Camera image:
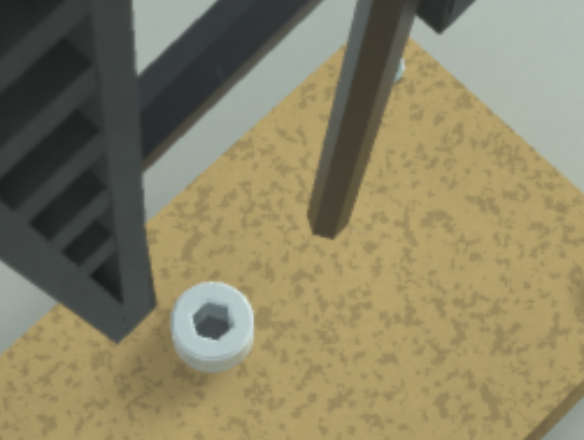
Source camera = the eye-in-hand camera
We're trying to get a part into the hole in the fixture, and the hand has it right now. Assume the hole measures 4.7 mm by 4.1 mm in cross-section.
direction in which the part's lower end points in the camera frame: [-0.04, 0.17, 0.99]
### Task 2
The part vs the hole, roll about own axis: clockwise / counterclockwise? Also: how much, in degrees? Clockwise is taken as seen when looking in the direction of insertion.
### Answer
counterclockwise, 1.3°
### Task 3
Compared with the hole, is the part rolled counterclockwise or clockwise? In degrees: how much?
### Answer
counterclockwise, 1.3°
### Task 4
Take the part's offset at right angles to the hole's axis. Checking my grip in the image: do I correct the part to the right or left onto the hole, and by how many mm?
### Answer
Left, 11.8 mm
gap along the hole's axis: 18.2 mm
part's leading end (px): [327, 220]
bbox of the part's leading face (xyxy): [306, 201, 347, 239]
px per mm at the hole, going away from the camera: 8.6
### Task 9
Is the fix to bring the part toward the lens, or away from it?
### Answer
Toward the lens, 4.7 mm.
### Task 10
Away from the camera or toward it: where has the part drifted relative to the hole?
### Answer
Away from it
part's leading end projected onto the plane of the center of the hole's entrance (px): [319, 283]
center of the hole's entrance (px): [212, 320]
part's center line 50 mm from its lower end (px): [383, 18]
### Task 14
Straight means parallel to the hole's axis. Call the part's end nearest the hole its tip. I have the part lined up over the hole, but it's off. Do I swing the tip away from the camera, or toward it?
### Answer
Toward the camera.
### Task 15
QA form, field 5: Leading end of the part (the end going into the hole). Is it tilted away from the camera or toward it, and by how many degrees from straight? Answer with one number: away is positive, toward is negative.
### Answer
5.2°
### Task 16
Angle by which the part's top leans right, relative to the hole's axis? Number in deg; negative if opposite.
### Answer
2.3
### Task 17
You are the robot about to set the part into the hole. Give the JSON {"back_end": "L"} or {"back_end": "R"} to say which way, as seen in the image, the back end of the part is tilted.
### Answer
{"back_end": "R"}
